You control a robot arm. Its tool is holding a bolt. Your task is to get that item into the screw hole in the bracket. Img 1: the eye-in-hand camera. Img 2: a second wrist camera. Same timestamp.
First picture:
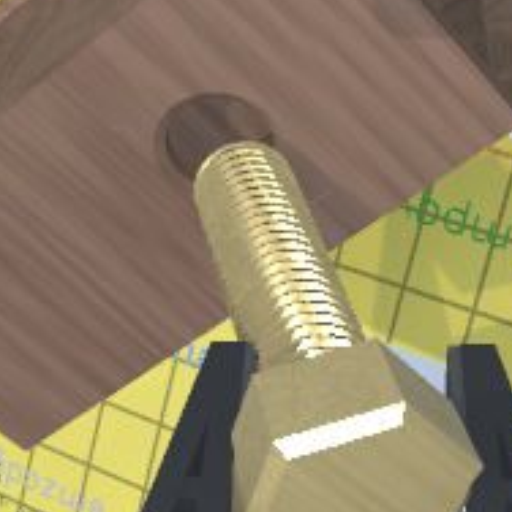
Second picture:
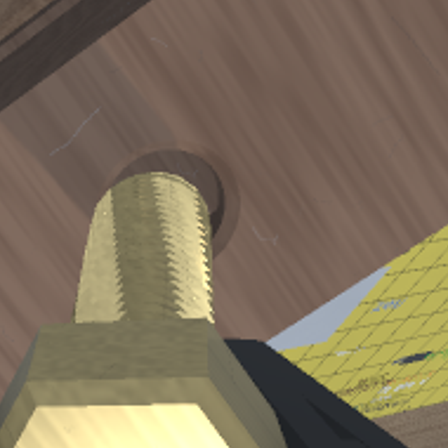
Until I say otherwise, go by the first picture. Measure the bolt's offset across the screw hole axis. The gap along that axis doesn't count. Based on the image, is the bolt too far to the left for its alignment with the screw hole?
No

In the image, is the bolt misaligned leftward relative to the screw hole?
No

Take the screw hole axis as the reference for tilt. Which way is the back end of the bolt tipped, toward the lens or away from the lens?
Toward the lens

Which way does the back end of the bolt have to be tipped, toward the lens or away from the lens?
Away from the lens
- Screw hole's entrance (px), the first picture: (219, 150)
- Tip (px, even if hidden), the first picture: (243, 184)
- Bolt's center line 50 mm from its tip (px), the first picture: (311, 371)
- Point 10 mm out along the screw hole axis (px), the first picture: (213, 185)
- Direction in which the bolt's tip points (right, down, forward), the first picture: [-0.25, -0.56, 0.79]
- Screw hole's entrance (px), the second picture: (167, 211)
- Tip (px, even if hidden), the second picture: (151, 225)
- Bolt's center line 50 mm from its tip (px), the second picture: (136, 381)
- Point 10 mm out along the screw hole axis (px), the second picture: (184, 229)
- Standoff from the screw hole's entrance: 0.94 cm
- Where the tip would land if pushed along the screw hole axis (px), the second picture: (136, 208)
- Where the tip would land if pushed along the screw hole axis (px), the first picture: (247, 151)
